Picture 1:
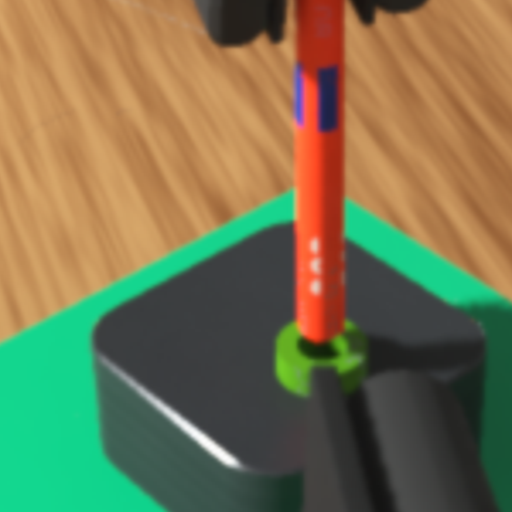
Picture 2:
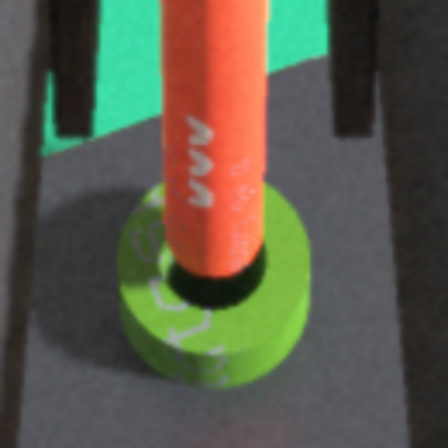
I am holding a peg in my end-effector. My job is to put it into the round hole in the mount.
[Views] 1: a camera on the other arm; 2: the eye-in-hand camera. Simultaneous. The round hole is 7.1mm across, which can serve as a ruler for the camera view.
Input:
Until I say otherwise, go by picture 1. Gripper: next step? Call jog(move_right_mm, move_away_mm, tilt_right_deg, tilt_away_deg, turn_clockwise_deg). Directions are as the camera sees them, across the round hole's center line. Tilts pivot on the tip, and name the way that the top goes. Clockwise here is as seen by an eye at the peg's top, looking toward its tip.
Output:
jog(0.0, 0.0, 0, 0, 0)

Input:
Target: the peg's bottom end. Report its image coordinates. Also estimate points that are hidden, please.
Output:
(322, 329)

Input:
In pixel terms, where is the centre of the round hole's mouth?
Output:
(321, 344)

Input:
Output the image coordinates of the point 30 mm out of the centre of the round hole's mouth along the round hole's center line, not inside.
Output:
(320, 171)

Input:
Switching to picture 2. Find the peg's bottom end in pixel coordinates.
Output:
(213, 234)

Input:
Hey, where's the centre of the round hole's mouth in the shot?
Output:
(213, 258)

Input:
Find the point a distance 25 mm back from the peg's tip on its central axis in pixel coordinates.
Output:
(213, 11)

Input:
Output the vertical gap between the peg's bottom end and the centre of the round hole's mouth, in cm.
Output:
0.29 cm

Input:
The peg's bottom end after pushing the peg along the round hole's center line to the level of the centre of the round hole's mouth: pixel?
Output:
(213, 257)

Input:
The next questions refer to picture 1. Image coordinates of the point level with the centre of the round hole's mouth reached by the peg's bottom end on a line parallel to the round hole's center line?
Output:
(322, 345)
